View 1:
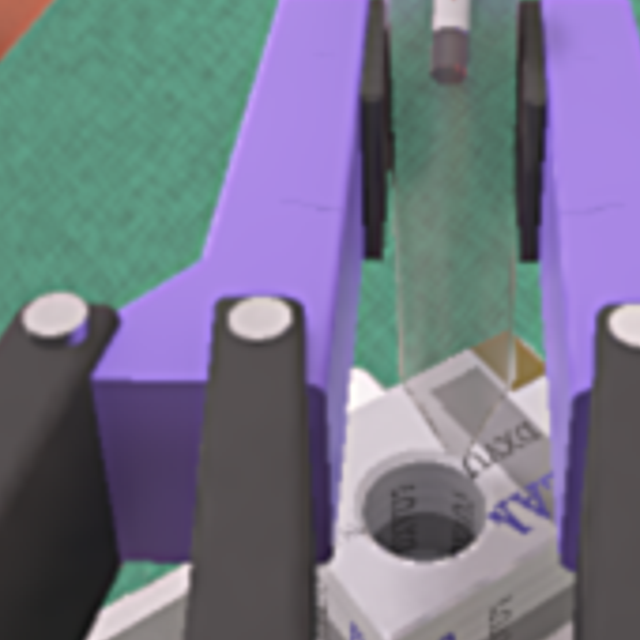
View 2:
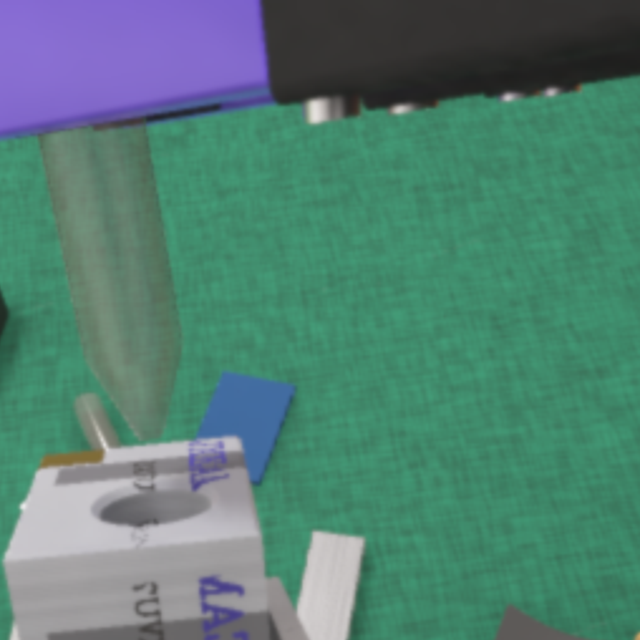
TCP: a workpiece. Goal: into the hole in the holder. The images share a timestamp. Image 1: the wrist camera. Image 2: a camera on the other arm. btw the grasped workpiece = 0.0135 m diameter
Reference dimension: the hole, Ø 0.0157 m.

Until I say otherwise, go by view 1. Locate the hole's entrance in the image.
(424, 504)
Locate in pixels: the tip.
(457, 446)
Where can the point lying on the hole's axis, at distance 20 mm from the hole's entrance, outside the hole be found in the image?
(425, 393)
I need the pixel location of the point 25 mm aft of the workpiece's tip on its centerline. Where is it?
(455, 288)
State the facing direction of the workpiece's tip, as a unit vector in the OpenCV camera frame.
[0.02, 0.84, 0.54]
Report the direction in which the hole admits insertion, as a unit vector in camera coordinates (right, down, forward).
[0.00, 0.80, 0.60]
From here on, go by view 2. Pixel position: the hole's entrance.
(154, 501)
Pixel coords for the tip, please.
(150, 436)
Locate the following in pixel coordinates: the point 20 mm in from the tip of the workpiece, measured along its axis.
(122, 291)
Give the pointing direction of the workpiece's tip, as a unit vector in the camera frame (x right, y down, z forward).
[0.15, 0.91, 0.39]
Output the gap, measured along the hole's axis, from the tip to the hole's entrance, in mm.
7.9
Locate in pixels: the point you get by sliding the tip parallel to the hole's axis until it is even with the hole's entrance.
(157, 490)
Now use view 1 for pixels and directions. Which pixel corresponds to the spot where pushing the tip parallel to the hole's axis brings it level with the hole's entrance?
(456, 488)
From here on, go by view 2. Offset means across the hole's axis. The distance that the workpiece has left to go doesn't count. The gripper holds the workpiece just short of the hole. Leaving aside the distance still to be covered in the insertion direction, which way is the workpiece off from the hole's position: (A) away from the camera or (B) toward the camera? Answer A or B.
A
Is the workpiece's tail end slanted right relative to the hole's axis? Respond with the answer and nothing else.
No
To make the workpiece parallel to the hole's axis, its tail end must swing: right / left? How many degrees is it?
4° right
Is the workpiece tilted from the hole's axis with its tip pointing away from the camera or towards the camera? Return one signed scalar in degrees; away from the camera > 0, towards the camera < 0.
-1
